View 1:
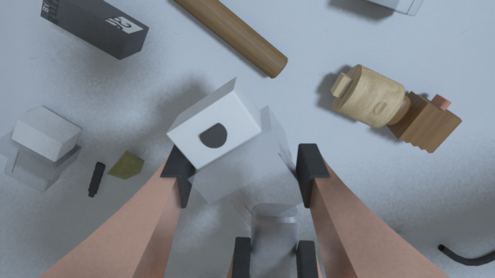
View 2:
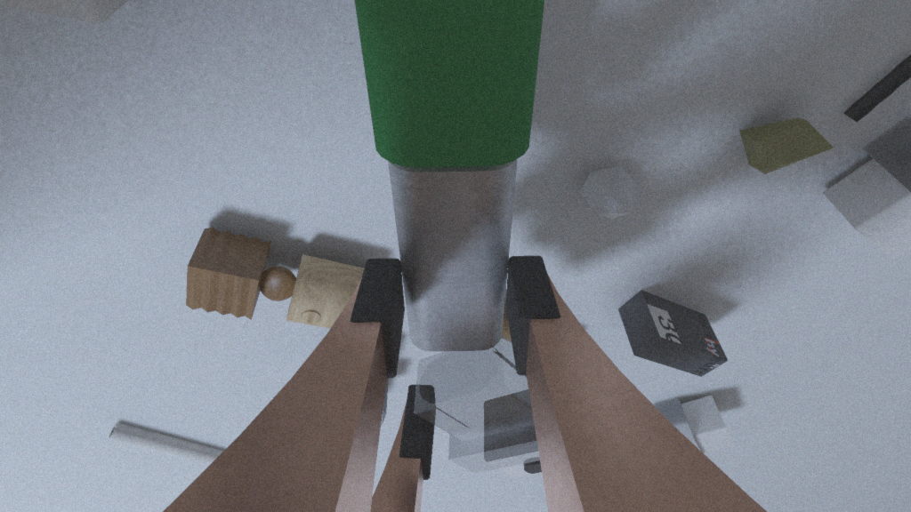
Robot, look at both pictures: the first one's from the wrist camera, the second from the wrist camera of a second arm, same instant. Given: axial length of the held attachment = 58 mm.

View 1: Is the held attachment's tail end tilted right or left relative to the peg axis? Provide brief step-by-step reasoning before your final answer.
Leading end at (277, 201)
50 mm back along its center line: (215, 120)
If it were straight, that would be at (285, 104)
The difference has a component of 69.7 px left
At about 2.48 px/mm, that's 69.7 / 2.48 = 28.1 mm
Its tail end leans asin(28.1 / 50) = 34° that way, so its leading end points right
Answer: left
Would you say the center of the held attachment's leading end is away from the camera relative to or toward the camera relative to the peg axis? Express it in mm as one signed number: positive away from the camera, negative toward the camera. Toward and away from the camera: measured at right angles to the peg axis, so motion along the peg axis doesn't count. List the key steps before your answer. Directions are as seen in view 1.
View 1: leading end at (277, 201), peg at (276, 209)
View 2: leading end at (457, 373), peg at (455, 335)
Let g be the gap along the axis, d the offset away from view 1's camera, and s the offset to the right in view 1
s ≈ 0.2 mm
In view 1 it looks 3.9 mm out along the axis: 0.71 g + 0.7 d = 3.9
In view 2 it looks 10.7 mm out along the axis: 0.59 g - 0.8 d + 0.07 s = 10.7
Solving: g = 10.8 mm, d = -5.4 mm
Answer: -5.4
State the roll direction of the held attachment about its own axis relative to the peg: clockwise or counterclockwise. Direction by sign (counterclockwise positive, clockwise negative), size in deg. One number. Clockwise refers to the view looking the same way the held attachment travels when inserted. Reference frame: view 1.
4
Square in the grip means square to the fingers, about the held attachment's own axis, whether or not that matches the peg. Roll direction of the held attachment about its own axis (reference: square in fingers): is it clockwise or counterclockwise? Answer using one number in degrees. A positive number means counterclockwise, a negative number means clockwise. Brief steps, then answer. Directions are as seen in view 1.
Across its leading end, its midline runs from (250, 214) to (306, 187)
Square in the fingers, that would run from (250, 215) to (306, 186)
So it's rolled about 2° clockwise
Answer: -2
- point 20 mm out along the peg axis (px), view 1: (278, 179)
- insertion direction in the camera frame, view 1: [-0.01, 0.87, 0.50]
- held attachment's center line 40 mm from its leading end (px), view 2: (524, 421)
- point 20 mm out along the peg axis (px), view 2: (456, 374)
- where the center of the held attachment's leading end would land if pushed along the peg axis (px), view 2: (457, 351)
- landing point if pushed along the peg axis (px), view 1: (276, 217)
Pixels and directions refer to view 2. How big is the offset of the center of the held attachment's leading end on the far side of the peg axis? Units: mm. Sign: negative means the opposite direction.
-5.3
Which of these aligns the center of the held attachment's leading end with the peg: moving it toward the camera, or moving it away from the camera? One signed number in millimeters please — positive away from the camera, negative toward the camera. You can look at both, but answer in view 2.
5.3
